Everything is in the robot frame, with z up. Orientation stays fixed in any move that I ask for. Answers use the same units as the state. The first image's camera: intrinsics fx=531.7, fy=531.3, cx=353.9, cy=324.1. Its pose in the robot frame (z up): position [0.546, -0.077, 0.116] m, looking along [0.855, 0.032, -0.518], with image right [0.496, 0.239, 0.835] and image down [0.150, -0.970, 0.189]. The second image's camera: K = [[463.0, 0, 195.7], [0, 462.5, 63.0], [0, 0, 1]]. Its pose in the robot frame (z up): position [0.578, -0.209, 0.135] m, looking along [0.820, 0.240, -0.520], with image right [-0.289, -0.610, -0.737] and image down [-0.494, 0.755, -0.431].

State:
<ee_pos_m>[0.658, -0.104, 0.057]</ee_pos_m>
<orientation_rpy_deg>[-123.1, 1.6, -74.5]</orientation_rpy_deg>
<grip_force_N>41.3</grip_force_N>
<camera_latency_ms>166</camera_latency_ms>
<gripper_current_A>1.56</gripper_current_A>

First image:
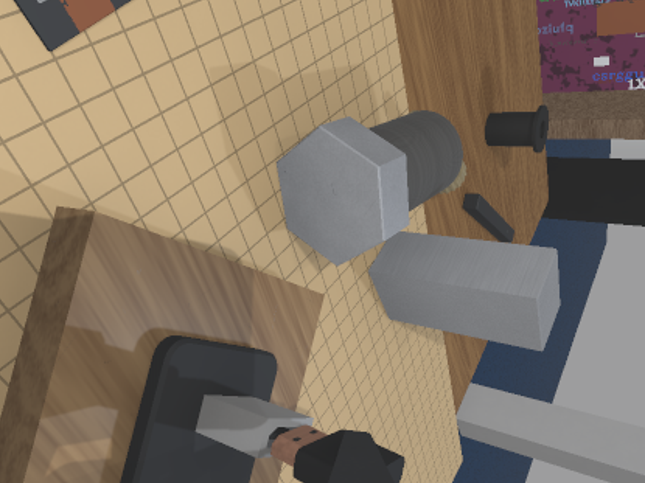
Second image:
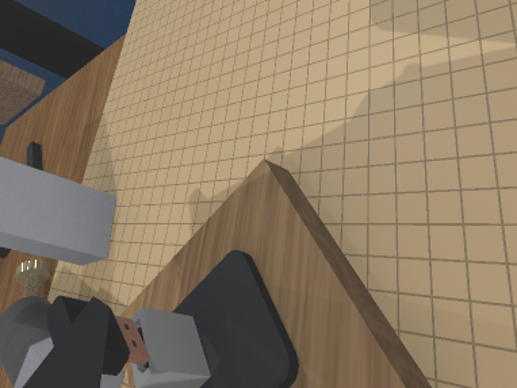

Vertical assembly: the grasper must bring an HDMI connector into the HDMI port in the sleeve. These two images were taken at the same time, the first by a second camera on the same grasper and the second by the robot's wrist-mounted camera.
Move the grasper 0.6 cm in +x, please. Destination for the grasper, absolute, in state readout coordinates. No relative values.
[0.664, -0.104, 0.057]

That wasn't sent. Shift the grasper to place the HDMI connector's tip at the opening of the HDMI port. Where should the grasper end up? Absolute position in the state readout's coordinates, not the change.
[0.657, -0.104, 0.056]
